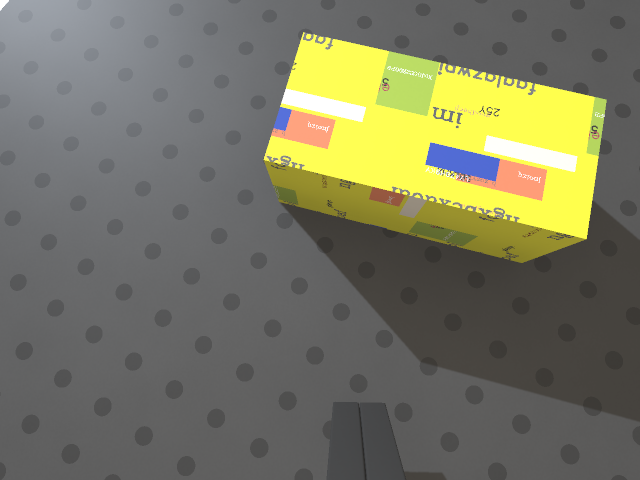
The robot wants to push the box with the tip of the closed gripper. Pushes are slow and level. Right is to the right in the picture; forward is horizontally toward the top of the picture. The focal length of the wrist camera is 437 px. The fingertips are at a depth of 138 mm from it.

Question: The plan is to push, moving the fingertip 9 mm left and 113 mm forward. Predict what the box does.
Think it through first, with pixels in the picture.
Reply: The push goes from [358, 417] to [329, 92].
In the picture, it goes mostly up.
The center of mass is at [421, 157]. Projected to the push's height, it's at [417, 164].
The push's line passes left of the center of mass.
Pushing up, left of the center of mass, turns it clockwise.
Answer: It slides, and turns clockwise by about 45° (seen from above).
